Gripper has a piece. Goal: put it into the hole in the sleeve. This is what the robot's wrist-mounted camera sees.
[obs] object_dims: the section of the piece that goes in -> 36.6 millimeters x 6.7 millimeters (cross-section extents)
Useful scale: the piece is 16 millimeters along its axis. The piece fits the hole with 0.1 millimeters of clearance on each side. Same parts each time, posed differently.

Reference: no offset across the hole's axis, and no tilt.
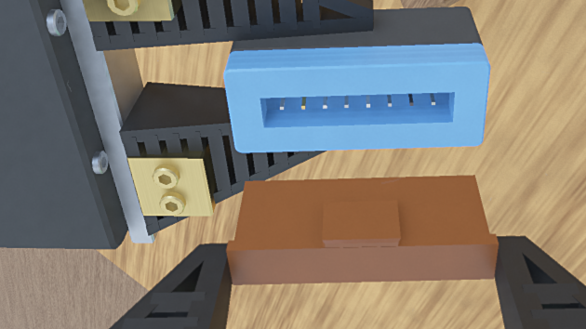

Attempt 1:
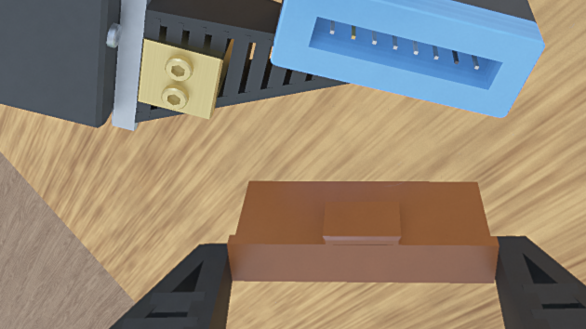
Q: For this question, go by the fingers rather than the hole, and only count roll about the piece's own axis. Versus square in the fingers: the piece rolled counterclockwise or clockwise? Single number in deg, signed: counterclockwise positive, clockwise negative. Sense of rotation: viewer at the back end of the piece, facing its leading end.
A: -1
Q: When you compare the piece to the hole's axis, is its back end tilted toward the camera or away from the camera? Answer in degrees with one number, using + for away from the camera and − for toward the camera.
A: -9
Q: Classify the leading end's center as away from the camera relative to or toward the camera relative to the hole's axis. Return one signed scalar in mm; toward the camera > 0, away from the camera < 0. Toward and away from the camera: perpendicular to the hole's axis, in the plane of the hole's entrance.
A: -6.8
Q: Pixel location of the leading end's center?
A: [362, 196]
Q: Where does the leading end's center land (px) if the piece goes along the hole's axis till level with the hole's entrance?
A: [362, 85]

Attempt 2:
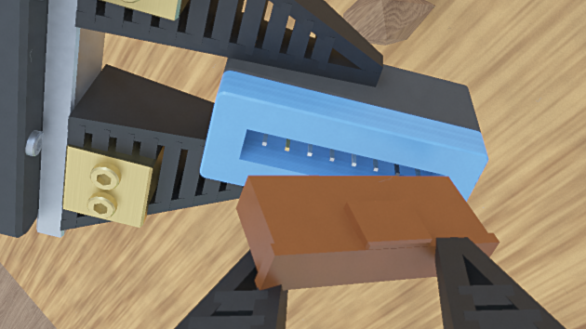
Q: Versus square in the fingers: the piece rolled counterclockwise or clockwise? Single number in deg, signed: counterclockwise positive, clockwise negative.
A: -24
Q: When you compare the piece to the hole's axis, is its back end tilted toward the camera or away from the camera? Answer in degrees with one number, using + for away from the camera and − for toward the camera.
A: 7
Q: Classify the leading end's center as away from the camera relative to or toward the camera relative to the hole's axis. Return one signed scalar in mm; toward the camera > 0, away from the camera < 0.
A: 5.8
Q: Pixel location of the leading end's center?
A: [348, 189]
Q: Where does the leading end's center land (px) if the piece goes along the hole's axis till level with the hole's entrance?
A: [348, 141]

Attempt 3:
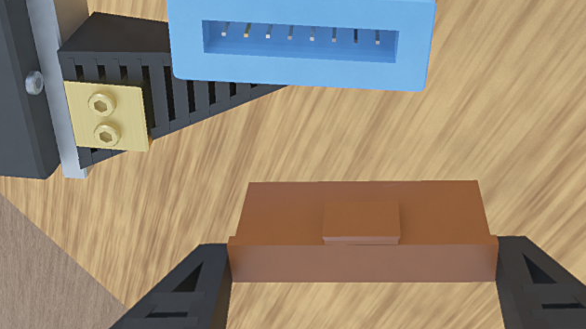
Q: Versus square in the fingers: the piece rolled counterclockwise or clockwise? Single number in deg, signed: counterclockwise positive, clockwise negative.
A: 0
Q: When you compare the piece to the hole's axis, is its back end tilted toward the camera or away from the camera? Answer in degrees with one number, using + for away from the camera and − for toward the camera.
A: -2
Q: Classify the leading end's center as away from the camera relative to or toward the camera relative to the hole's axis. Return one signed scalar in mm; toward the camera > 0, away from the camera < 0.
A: -12.8
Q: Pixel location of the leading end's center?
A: [362, 196]
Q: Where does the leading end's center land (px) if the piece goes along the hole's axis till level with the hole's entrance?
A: [361, 102]

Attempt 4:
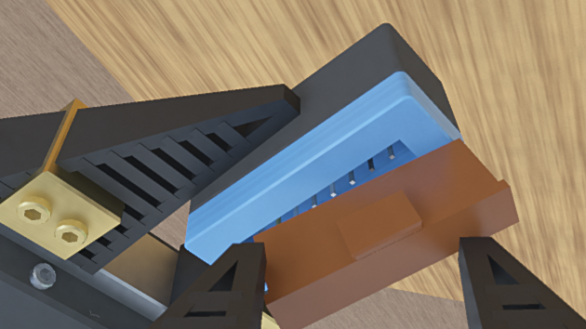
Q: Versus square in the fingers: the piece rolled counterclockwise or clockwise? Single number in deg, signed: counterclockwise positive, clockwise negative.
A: 17
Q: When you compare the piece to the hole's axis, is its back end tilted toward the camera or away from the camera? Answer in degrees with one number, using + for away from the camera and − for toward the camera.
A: -7
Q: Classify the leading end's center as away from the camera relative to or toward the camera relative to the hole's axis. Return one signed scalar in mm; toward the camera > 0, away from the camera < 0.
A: 4.8
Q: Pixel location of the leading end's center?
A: [363, 200]
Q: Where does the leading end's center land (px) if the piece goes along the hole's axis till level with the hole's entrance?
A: [360, 181]

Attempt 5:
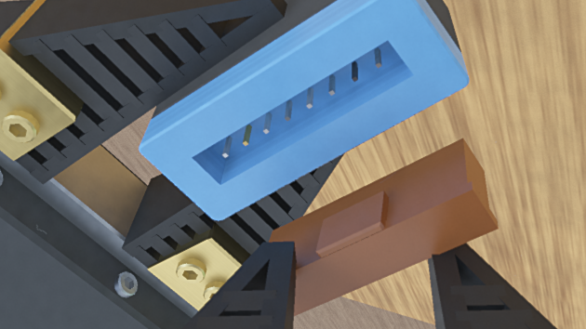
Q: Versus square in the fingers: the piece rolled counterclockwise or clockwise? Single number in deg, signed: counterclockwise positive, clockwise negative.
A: 31
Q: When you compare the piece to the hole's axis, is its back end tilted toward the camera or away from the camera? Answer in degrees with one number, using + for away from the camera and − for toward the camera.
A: -8
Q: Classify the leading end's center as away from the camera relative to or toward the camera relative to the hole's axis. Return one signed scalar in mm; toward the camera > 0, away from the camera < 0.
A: -15.6
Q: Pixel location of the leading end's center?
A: [373, 201]
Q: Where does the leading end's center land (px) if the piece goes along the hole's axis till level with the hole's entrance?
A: [373, 197]
